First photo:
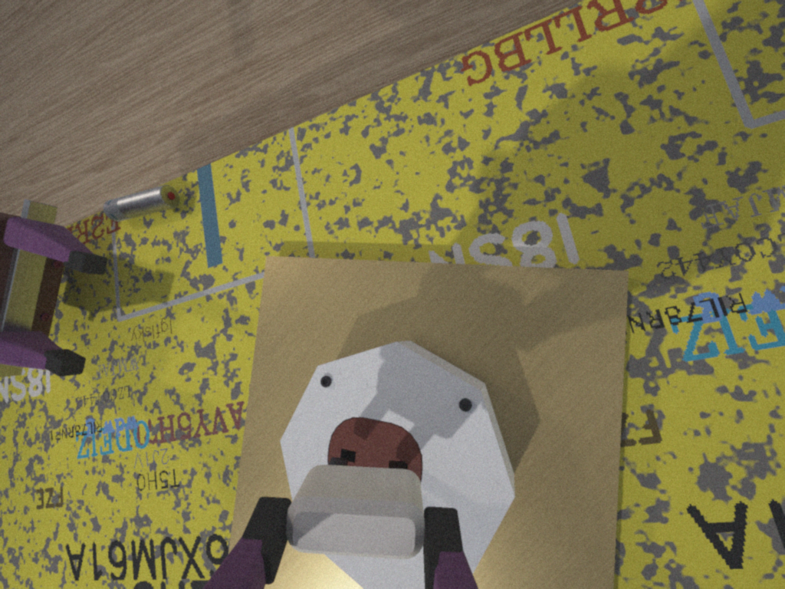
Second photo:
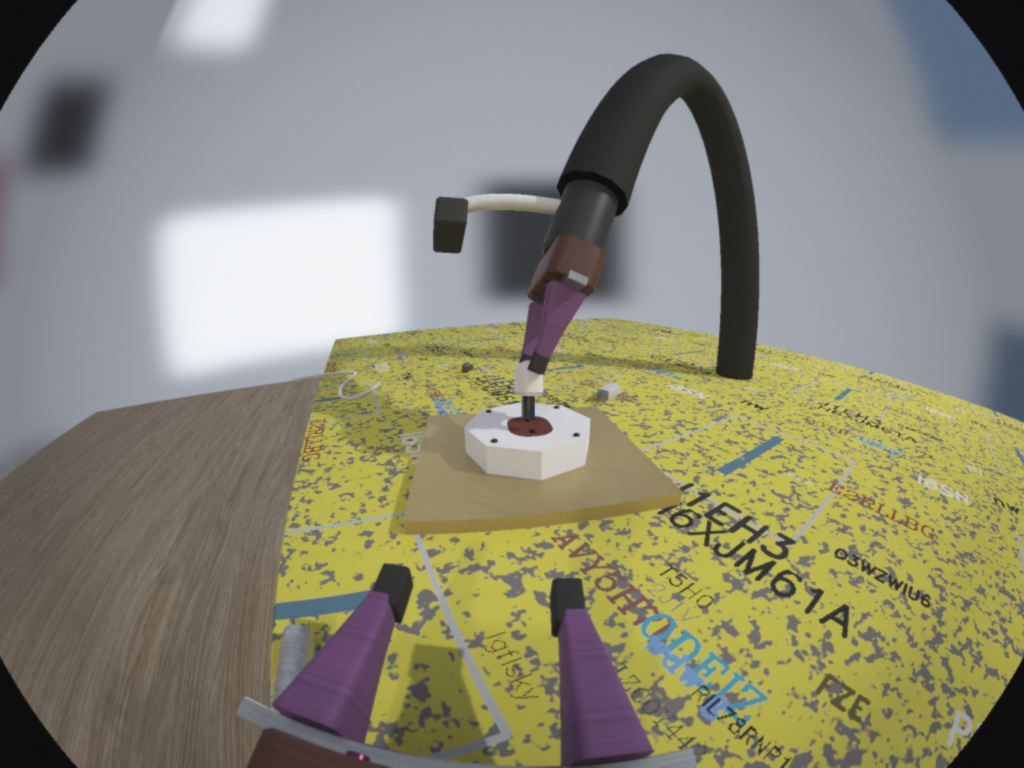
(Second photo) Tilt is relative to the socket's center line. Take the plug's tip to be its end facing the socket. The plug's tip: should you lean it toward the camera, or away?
away

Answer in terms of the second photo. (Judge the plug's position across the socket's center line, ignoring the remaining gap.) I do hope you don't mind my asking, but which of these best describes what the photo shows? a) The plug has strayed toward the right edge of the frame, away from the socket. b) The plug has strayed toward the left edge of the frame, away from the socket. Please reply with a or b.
b

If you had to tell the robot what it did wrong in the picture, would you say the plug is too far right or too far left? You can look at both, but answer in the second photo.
I'd say it's too far left.

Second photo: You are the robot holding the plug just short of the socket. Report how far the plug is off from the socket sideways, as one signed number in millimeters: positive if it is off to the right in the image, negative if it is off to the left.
-1.1 mm
